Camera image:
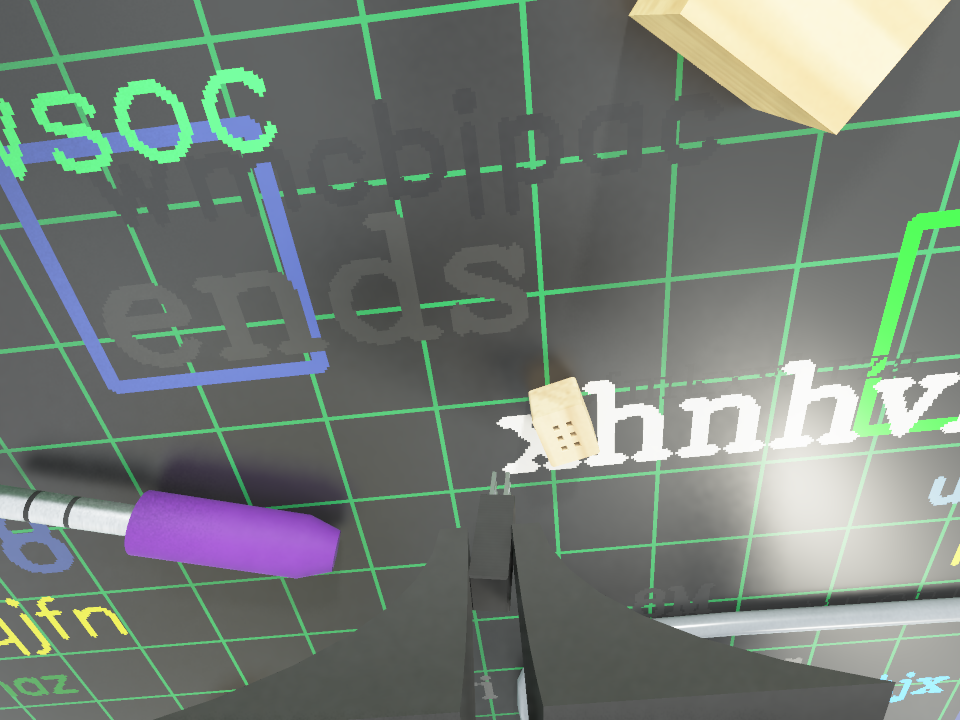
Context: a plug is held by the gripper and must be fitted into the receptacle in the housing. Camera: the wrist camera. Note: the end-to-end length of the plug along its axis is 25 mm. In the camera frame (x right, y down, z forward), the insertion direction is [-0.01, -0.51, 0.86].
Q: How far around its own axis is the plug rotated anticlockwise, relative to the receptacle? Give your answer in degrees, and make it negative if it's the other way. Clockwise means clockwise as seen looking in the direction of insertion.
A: -18.5
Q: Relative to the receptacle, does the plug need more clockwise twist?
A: No.
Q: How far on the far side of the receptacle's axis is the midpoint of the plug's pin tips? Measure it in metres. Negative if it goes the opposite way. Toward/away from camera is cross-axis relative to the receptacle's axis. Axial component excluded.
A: 0.0077
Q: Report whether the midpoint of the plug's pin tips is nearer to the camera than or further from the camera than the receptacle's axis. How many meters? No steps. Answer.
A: 0.0077 m further
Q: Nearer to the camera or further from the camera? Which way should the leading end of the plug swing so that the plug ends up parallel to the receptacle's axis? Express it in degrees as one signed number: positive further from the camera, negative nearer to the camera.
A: 1.2
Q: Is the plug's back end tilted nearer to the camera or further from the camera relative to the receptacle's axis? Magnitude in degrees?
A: 1.2° further
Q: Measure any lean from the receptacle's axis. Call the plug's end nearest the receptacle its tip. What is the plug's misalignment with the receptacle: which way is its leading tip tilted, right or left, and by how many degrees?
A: Right, 7.0 degrees
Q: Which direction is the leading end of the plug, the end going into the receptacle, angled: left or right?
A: right
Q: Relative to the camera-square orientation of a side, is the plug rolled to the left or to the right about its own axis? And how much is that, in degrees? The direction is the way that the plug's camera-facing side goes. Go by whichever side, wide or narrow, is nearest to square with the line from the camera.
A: 6.7° left
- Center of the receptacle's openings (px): (566,436)
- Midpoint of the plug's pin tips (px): (501,483)
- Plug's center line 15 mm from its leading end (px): (494,546)
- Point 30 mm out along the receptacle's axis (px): (595,568)
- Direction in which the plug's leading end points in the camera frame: [0.11, -0.54, 0.84]
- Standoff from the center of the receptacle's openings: 0.0020 m
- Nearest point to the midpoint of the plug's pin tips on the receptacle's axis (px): (568,443)
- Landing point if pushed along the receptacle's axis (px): (501,476)
